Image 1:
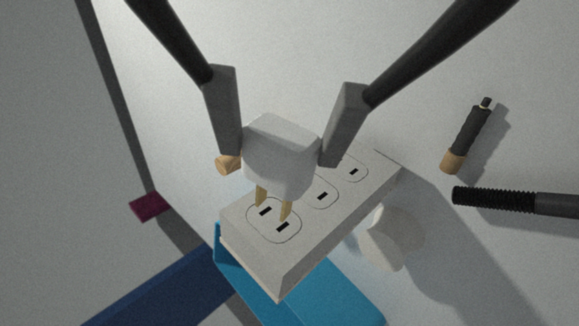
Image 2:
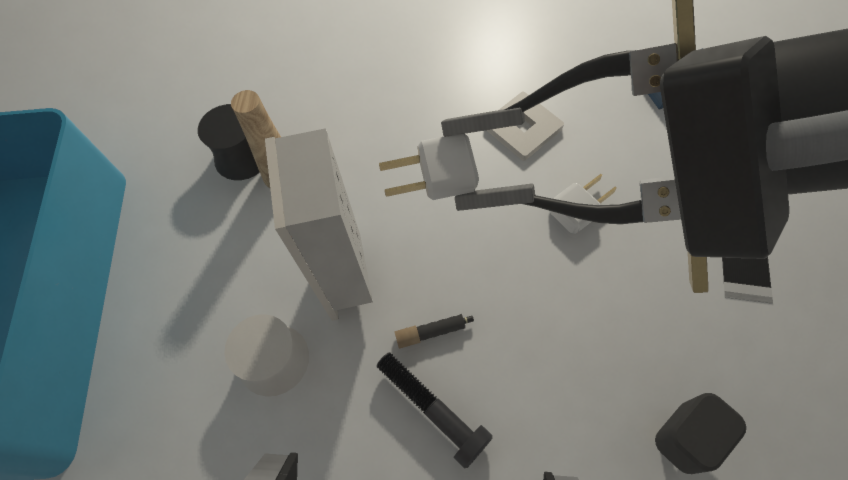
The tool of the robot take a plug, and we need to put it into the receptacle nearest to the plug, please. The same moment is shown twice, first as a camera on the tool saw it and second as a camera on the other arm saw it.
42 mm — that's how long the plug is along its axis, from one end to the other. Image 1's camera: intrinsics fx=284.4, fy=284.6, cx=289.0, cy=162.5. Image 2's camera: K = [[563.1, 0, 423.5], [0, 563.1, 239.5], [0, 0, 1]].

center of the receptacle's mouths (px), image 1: (273, 218)
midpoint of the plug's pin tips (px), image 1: (272, 210)
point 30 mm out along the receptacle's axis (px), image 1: (279, 176)
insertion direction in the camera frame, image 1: [-0.12, 0.74, 0.66]
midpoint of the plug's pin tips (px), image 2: (382, 180)
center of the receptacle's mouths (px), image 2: (339, 187)
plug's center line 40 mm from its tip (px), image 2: (468, 162)
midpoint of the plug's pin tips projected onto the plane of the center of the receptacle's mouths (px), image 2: (338, 189)
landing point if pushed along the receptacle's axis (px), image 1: (269, 236)

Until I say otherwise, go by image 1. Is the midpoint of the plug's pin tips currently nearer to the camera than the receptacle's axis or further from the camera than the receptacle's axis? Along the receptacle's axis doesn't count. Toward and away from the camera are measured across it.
nearer

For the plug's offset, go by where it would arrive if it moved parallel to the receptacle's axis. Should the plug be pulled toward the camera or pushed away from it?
pushed

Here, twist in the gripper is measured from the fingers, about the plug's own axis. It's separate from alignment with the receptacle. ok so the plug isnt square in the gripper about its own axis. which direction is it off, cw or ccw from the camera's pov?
cw

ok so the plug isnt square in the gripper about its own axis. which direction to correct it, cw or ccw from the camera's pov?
ccw

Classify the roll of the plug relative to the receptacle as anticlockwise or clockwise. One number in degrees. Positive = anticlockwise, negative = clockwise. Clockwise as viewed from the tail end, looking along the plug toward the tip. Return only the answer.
+12

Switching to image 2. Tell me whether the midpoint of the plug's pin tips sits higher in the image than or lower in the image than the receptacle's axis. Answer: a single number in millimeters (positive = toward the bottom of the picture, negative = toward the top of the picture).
+0.4
